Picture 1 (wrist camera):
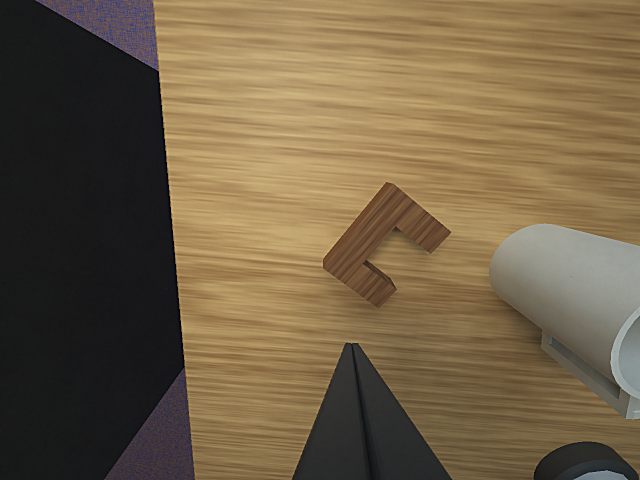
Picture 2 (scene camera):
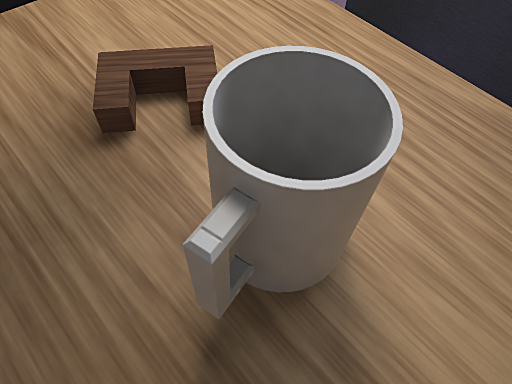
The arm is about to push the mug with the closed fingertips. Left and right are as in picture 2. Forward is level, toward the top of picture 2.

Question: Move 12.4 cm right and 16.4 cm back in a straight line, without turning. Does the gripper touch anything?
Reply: No.
